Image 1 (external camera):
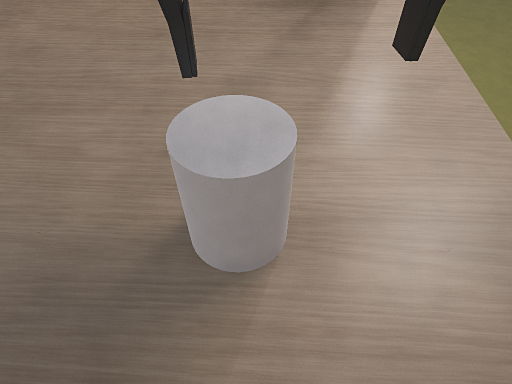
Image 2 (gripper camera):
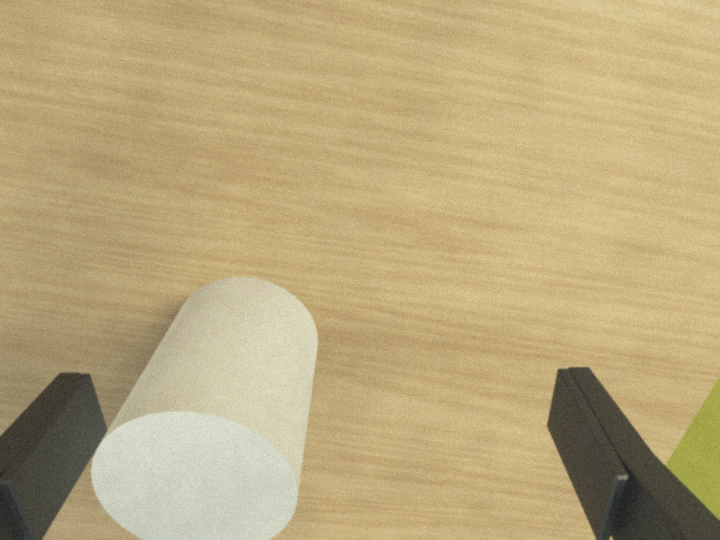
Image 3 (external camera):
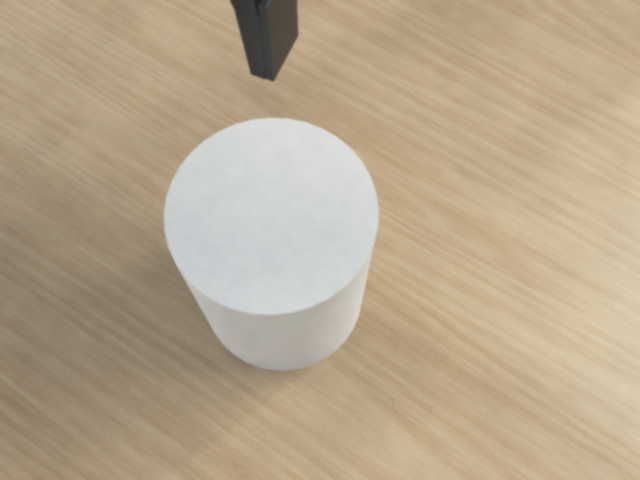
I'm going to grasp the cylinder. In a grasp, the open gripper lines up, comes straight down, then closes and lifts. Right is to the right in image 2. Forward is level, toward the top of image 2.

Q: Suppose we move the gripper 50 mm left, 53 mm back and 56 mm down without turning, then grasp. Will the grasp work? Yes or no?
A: Yes

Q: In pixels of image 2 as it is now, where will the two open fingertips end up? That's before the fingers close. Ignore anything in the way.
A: (66, 409) and (344, 406)

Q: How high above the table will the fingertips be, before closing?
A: 27 mm

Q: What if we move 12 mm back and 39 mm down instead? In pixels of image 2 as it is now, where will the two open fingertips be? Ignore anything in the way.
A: (165, 347) and (504, 343)

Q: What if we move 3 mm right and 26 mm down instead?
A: (153, 338) and (532, 334)

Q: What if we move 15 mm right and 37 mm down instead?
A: (207, 317) and (562, 313)

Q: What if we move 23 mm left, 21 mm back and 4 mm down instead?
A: (38, 456) and (443, 452)

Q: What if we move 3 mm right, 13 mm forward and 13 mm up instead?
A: (72, 396) and (601, 391)

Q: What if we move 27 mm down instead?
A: (144, 335) and (519, 330)

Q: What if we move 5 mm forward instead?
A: (95, 385) and (554, 381)
